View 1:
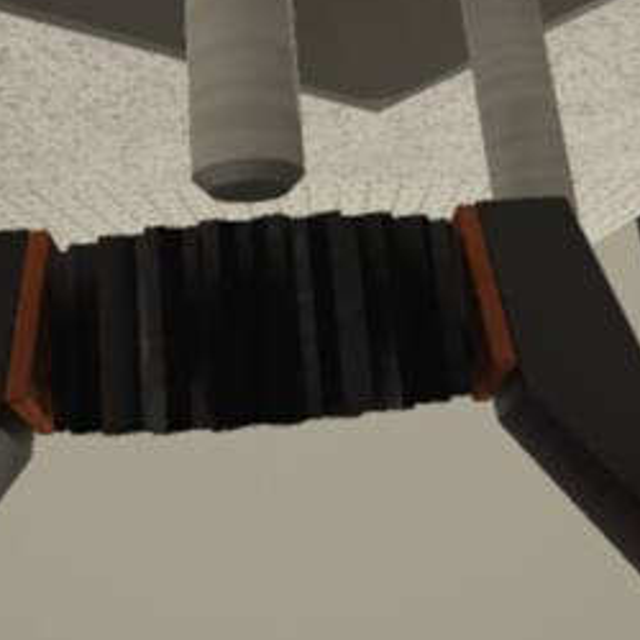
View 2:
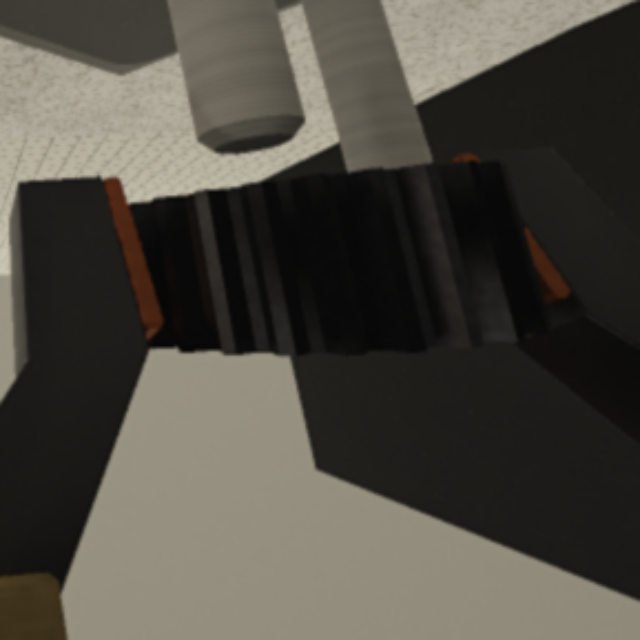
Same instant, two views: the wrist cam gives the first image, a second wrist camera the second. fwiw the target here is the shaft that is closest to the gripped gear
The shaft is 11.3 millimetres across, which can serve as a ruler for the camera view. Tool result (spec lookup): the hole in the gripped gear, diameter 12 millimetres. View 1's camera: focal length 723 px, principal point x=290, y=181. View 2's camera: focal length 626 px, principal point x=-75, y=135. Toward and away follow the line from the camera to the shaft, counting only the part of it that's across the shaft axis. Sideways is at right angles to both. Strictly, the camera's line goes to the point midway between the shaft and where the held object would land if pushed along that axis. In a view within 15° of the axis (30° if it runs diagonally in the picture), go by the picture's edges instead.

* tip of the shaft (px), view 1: x=249, y=192
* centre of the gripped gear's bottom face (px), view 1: x=256, y=248
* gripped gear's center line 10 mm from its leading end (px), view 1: x=264, y=358
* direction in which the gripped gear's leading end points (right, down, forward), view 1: [-0.09, -0.97, 0.21]
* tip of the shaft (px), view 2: x=252, y=144
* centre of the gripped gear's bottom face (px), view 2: x=279, y=193
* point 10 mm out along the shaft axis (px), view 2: x=273, y=233
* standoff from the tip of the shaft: 6.1 mm
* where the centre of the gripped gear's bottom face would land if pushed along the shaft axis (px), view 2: x=266, y=138
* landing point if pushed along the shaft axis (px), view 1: x=252, y=185
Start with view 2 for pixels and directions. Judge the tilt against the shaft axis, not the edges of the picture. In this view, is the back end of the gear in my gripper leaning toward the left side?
Yes
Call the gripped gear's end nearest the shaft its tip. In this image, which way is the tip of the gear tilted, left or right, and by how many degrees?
Right, 2 degrees
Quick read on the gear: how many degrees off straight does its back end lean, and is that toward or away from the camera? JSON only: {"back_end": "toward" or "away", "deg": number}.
{"back_end": "away", "deg": 5}
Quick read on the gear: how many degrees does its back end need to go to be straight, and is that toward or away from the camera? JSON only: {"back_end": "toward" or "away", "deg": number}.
{"back_end": "toward", "deg": 5}
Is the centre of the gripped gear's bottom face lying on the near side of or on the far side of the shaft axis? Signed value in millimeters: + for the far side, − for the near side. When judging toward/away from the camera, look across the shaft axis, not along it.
-1.7
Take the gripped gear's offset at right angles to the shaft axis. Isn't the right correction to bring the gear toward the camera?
No
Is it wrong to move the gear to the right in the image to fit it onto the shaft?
Yes
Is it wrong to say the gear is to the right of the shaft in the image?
No
